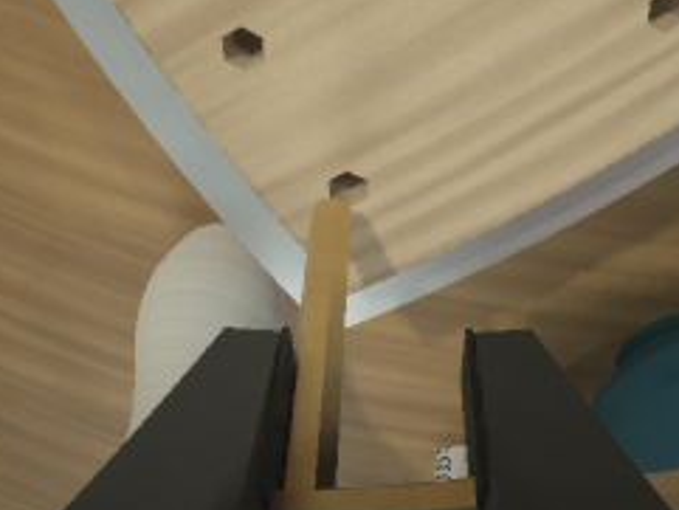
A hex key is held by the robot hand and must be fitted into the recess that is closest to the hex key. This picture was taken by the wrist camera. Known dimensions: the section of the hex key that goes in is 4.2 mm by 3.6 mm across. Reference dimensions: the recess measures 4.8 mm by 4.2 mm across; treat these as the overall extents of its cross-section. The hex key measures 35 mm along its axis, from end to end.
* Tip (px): [331, 211]
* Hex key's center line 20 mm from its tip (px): [317, 369]
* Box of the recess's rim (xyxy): [328, 172, 368, 206]
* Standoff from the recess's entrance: 4 mm
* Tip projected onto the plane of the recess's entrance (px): [334, 191]
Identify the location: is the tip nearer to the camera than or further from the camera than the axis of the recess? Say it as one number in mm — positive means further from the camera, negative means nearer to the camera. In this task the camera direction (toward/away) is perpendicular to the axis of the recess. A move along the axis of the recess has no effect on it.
0
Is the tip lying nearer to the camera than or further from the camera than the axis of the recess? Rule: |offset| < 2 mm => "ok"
ok
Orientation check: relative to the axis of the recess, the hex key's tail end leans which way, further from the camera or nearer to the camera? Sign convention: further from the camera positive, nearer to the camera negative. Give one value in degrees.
5.9
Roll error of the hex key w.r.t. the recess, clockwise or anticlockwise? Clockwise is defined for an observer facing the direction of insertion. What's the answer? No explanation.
Clockwise
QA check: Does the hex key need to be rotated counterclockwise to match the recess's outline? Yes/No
Yes
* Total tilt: 6.0°
